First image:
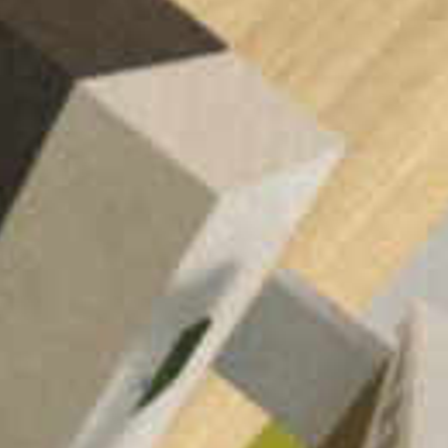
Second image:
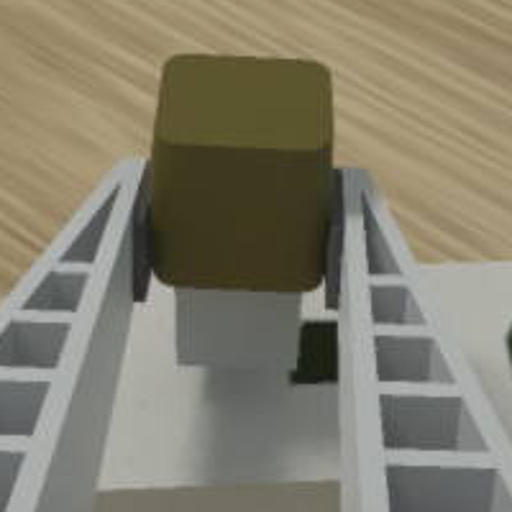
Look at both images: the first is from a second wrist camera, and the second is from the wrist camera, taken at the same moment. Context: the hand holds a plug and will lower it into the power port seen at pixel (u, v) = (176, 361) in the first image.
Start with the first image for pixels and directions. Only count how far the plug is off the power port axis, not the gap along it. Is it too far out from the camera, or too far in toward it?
Too far in toward the camera, 8.7 mm.
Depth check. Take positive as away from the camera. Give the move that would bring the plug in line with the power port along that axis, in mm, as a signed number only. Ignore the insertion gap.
+8.7
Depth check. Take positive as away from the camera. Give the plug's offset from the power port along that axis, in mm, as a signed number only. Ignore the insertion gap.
-8.7
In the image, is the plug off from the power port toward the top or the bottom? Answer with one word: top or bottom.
top
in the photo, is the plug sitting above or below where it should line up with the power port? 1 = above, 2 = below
1
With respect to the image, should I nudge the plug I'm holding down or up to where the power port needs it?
down
